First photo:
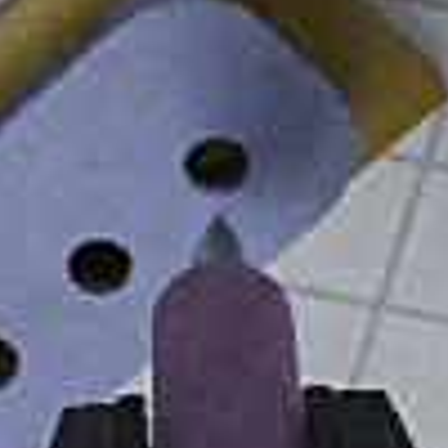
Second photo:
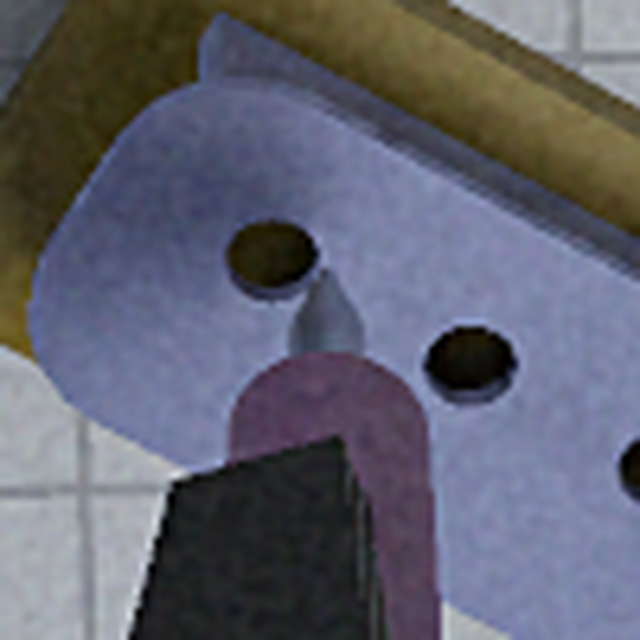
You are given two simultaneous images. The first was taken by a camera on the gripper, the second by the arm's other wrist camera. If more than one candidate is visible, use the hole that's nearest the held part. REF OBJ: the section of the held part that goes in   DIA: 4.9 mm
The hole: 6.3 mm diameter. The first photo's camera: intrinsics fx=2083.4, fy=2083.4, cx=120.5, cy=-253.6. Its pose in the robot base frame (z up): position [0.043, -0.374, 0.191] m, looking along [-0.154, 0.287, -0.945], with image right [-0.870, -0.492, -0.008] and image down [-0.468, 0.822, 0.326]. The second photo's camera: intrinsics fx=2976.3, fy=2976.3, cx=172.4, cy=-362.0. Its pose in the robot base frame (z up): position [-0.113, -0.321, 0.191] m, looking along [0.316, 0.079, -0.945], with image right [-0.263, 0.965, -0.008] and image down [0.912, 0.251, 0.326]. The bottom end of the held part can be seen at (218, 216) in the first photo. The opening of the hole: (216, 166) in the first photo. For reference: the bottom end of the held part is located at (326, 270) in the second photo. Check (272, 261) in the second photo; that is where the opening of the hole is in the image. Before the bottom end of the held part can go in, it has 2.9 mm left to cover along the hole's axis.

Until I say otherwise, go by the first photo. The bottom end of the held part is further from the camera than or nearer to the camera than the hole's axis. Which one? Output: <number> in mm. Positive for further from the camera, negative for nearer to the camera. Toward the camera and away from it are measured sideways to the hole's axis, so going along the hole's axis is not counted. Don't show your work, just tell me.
4

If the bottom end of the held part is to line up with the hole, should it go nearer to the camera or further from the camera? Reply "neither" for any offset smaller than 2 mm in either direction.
nearer

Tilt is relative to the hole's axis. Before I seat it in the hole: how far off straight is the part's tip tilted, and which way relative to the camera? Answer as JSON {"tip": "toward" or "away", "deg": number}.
{"tip": "away", "deg": 2}

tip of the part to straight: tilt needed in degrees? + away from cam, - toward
-2°

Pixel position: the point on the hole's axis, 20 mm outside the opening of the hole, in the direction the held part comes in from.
(225, 286)

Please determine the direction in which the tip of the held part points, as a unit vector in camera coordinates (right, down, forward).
[0.02, -0.29, 0.96]

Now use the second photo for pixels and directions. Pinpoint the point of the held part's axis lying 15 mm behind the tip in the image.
(328, 405)

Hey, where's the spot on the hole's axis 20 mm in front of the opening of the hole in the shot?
(280, 434)

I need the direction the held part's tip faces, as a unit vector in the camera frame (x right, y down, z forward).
[0.04, -0.35, 0.94]

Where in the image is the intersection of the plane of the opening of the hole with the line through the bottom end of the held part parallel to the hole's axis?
(325, 247)

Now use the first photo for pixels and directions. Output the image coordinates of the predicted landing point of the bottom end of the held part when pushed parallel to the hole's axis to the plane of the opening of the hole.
(217, 200)
